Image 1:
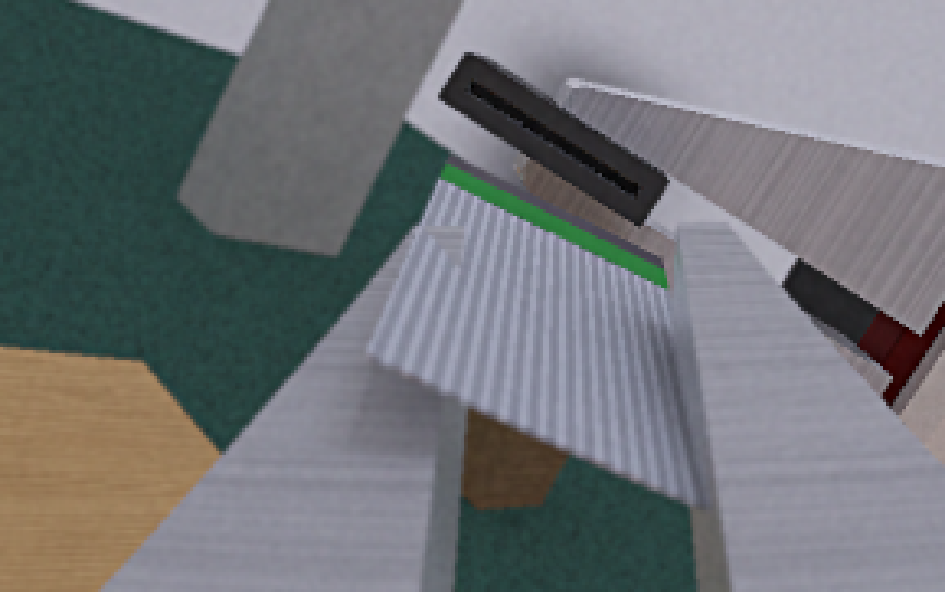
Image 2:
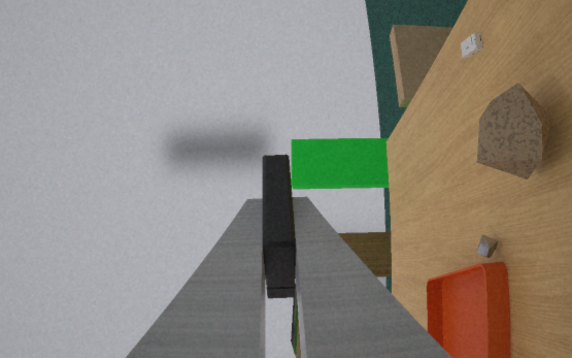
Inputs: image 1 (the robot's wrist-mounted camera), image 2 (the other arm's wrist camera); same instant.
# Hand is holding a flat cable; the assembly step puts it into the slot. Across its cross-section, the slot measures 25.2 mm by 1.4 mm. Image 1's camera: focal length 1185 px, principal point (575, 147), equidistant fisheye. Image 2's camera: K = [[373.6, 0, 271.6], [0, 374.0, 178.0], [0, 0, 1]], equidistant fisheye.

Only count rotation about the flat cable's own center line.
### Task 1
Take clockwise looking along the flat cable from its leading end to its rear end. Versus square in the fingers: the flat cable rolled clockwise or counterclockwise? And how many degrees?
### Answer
counterclockwise, 28°

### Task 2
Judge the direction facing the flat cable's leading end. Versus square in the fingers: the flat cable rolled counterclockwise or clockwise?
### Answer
counterclockwise

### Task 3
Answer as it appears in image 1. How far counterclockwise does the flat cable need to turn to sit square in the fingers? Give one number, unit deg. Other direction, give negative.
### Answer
28
